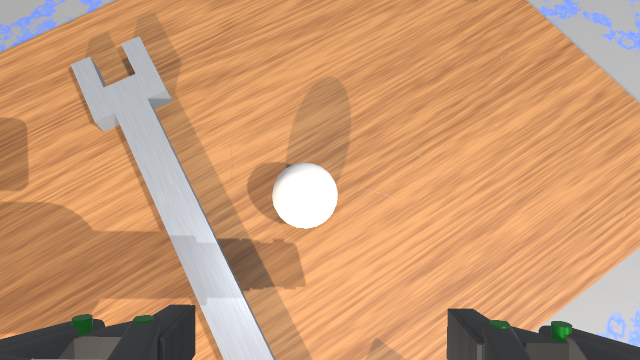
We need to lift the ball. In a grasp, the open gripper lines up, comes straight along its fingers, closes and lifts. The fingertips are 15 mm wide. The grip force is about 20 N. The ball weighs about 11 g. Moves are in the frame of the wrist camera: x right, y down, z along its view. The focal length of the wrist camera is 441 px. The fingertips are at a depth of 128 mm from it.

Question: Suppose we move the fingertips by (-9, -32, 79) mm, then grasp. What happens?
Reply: It slips out of the fingers as they lift.

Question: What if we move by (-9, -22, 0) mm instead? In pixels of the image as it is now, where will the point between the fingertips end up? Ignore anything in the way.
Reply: (291, 256)

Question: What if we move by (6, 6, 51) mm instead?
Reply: (334, 303)

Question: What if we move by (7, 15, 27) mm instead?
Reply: (339, 347)
